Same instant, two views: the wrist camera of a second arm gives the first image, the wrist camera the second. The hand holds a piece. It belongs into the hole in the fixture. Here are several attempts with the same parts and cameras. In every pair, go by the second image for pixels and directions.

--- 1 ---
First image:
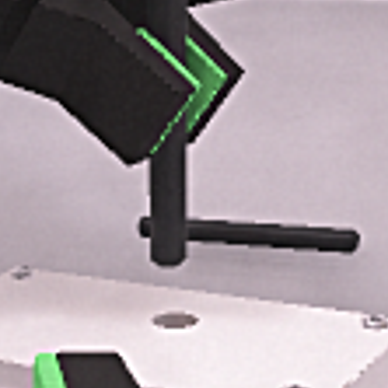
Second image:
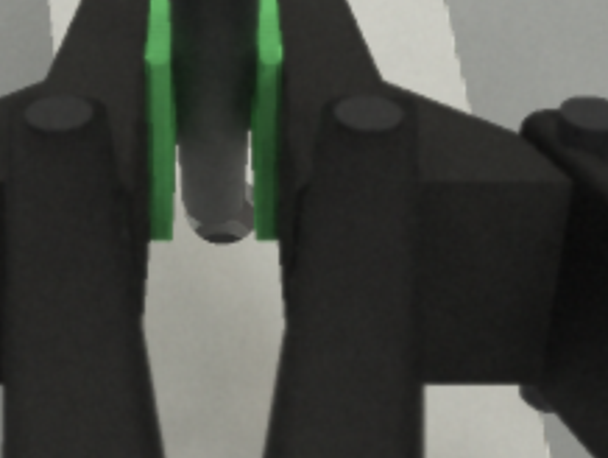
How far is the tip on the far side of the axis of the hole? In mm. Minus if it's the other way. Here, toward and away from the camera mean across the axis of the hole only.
-2

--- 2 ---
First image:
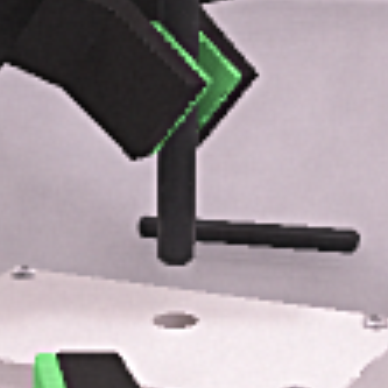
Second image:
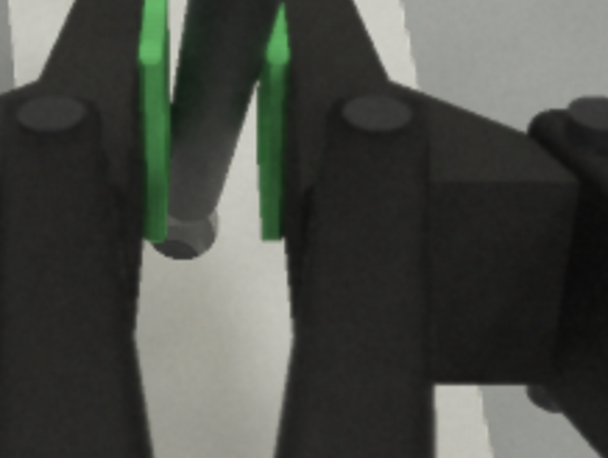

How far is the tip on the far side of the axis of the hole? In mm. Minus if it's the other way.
0

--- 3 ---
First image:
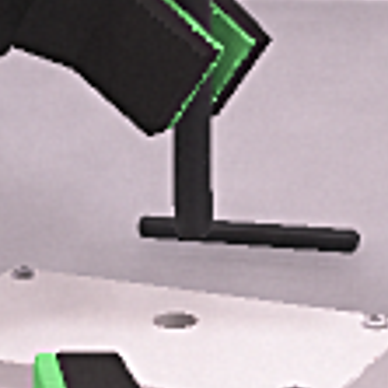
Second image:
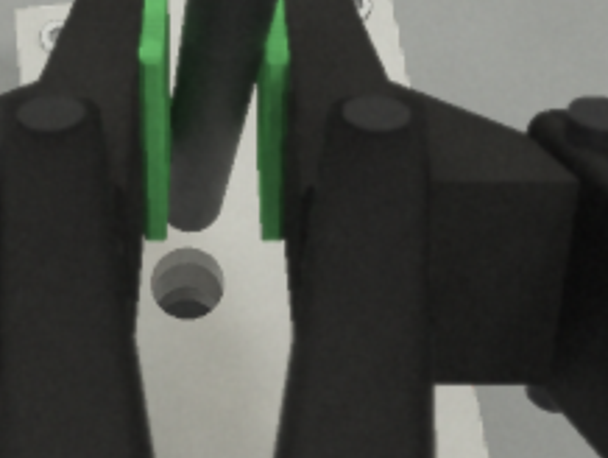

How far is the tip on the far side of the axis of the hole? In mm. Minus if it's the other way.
4

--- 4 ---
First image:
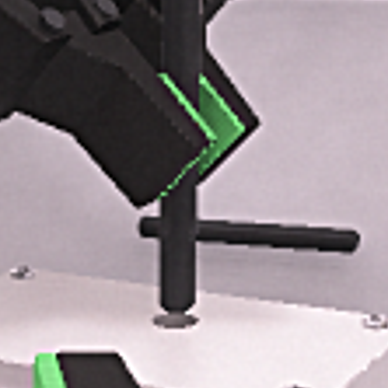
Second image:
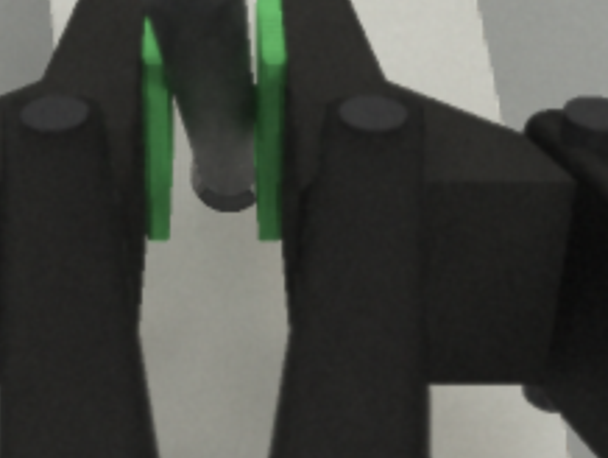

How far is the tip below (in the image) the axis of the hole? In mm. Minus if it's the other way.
0

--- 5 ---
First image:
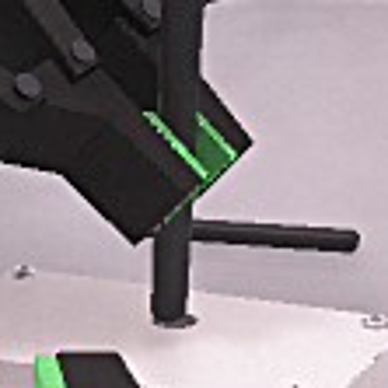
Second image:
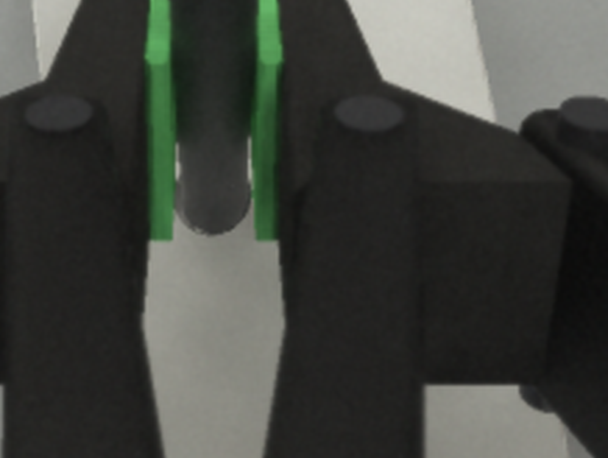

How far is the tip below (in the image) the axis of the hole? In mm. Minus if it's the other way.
1
